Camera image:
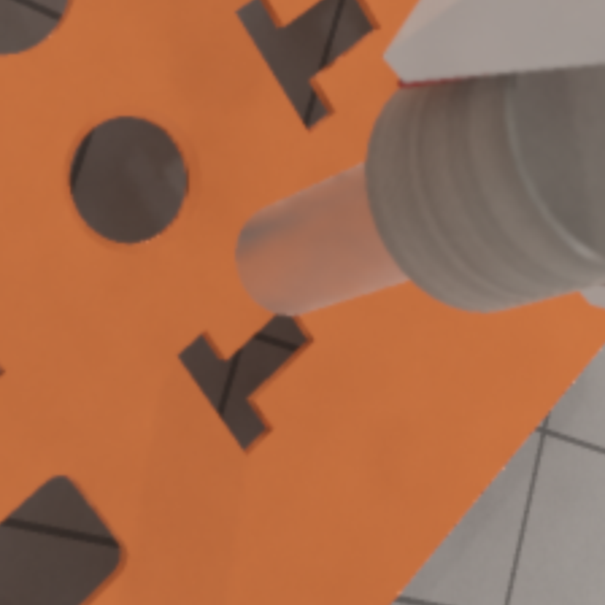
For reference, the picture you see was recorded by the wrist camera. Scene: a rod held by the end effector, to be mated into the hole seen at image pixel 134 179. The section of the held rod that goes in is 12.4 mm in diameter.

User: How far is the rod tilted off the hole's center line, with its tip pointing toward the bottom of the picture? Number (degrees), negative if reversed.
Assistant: +10
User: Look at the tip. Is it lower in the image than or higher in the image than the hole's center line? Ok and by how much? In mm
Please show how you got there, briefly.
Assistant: Tip at [287, 259], hole at [134, 179]
Gap along the axis ≈ 14.9 mm
Pushed straight in, it lands at [217, 260]
Its miss has a component of 86.7 px toward the bottom of the picture
Scale that way ≈ 8.69 px/mm
Offset = 86.7 / 8.69 = 10.0 mm
Answer: 10.0 mm lower
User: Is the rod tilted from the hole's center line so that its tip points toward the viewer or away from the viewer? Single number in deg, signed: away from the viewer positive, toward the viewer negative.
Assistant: +4
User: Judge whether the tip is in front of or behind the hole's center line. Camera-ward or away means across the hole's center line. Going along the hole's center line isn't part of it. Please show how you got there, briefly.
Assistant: Tip at [287, 259], hole at [134, 179]
Gap along the axis ≈ 14.9 mm
Pushed straight in, it lands at [217, 260]
Its miss has a component of 78.5 px away from the viewer
Scale that way ≈ 7.93 px/mm
Offset = 78.5 / 7.93 = 9.9 mm
Answer: Behind
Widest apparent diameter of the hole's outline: 129 px
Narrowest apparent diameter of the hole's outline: 120 px
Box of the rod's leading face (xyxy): [235, 203, 336, 315]
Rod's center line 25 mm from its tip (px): [412, 211]
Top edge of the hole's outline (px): [131, 115]
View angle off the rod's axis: 30°
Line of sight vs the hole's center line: 27°
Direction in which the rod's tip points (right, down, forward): [-0.63, 0.26, 0.73]
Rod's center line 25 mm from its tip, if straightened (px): [431, 255]
